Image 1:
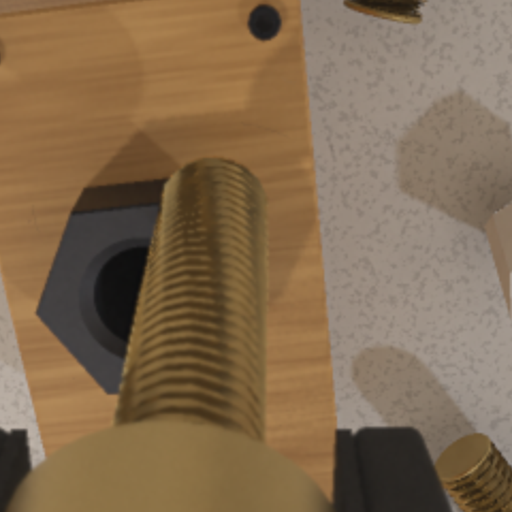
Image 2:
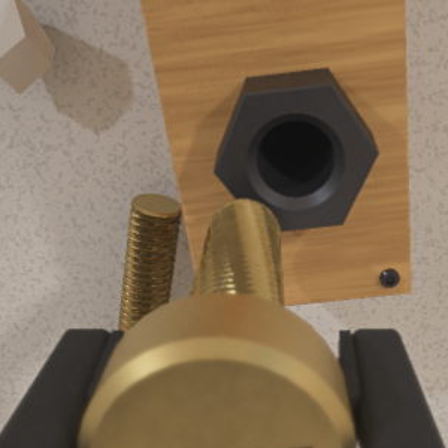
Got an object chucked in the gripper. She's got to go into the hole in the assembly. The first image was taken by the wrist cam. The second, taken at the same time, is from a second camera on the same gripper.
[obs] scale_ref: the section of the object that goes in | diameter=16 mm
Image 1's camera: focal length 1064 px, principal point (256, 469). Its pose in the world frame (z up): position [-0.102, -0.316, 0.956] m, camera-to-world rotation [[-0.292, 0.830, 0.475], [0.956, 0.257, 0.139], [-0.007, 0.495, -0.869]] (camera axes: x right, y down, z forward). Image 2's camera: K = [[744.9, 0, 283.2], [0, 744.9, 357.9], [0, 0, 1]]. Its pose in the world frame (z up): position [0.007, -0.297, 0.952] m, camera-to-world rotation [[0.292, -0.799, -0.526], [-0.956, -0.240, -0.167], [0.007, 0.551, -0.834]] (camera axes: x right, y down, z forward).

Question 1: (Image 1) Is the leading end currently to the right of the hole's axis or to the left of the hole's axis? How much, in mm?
7.0 mm right

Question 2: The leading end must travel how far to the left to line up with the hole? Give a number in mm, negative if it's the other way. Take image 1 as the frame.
7.0

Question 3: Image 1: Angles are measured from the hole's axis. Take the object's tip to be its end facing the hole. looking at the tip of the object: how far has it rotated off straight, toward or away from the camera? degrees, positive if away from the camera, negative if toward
-7.7°

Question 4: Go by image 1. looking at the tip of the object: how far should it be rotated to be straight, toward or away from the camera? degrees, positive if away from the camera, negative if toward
+7.7°

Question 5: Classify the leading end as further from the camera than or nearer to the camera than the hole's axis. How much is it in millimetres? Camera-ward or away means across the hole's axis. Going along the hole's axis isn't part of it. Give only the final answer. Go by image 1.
17.4 mm nearer
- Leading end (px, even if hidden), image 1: (214, 206)
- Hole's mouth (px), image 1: (145, 302)
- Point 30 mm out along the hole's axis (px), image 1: (122, 386)
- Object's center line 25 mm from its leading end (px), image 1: (205, 287)
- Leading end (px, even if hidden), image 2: (244, 234)
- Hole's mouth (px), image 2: (295, 163)
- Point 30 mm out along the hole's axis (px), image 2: (299, 221)
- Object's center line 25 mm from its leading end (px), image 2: (240, 271)
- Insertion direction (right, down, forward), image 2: [-0.01, -0.55, 0.83]
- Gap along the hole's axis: 1.1 mm
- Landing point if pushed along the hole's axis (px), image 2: (244, 231)
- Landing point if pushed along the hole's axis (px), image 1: (214, 204)
